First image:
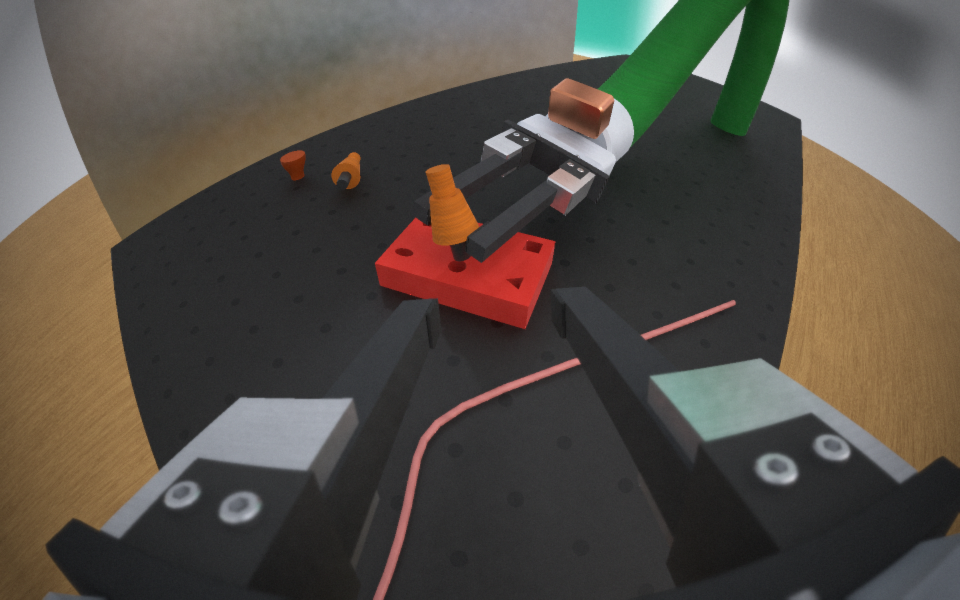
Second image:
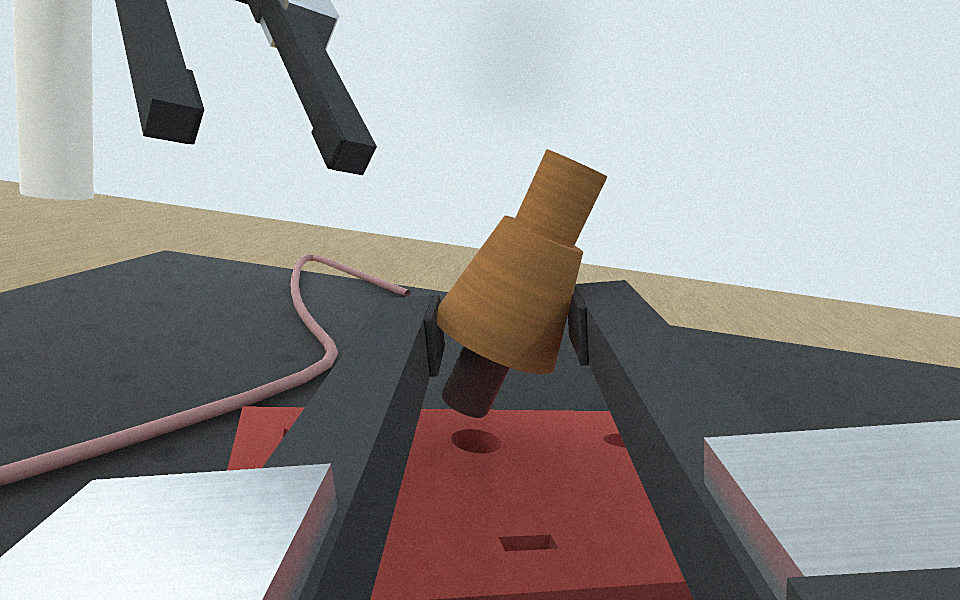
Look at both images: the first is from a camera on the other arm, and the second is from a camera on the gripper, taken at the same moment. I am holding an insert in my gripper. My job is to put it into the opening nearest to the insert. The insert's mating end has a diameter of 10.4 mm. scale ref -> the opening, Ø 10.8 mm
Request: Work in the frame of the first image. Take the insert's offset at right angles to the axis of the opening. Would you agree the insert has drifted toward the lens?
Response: Yes
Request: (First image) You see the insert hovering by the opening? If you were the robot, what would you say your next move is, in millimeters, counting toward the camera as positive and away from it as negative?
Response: -1.6 mm
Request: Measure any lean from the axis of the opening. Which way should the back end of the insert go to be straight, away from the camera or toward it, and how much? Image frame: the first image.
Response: Toward the camera, 10.9 degrees.
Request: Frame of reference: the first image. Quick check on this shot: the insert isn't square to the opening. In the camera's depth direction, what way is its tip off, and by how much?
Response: Toward the camera, 10.9°
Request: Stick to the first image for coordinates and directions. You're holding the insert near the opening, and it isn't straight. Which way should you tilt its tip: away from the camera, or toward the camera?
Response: away
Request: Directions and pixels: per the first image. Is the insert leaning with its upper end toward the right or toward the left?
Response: Its upper end is leaning toward the left.
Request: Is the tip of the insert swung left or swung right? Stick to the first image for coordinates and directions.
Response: It's swung right.
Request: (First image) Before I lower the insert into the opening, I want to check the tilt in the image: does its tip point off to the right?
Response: Yes
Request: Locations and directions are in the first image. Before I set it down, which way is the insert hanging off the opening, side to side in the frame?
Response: Right
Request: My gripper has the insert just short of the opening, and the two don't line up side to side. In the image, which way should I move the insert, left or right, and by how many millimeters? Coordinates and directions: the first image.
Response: Left, 3.3 mm
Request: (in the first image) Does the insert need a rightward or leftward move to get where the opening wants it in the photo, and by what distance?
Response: Leftward, 3.3 mm
